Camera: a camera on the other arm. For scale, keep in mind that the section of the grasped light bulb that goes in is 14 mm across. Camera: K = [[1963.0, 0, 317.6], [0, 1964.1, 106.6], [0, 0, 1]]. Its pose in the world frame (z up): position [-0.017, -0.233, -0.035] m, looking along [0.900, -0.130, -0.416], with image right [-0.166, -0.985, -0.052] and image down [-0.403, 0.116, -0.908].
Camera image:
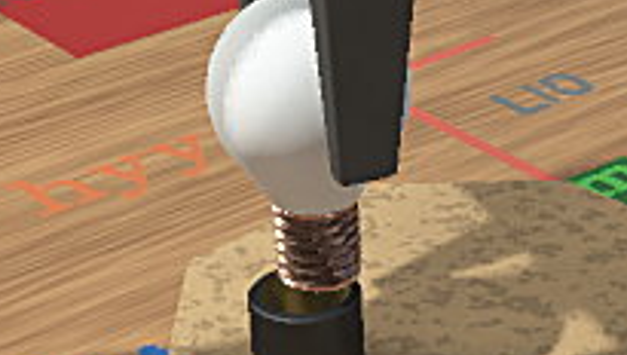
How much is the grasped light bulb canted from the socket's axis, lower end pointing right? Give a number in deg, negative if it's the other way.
0

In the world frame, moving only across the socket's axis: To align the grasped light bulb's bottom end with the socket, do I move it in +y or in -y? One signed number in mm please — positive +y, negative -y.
3

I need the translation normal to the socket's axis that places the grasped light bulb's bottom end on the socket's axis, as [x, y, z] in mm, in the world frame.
[-0.6, 2.8, 0.0]

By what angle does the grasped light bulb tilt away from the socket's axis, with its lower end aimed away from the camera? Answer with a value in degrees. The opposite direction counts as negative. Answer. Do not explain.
-1

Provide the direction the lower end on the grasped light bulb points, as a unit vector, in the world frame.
[-0.02, 0.00, -1.00]

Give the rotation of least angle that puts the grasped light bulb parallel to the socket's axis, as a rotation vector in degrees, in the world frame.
[0, -1, 0]

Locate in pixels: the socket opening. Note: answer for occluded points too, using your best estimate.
(304, 291)

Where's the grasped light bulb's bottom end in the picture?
(320, 273)

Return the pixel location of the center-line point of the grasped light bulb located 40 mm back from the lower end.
(306, 43)

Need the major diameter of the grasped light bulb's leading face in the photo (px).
83 px

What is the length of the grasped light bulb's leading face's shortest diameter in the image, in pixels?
39 px

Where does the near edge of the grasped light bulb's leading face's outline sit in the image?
(321, 293)

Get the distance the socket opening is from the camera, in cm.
31.9 cm

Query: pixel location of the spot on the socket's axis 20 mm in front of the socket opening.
(297, 180)

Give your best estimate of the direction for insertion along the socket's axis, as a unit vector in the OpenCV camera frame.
[0.05, 0.91, 0.42]

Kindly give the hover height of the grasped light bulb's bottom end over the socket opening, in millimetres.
3 mm

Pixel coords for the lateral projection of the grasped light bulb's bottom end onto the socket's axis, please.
(303, 277)

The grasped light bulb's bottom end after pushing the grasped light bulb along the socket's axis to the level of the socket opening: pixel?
(321, 287)

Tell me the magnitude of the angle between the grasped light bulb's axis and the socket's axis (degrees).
1 degree
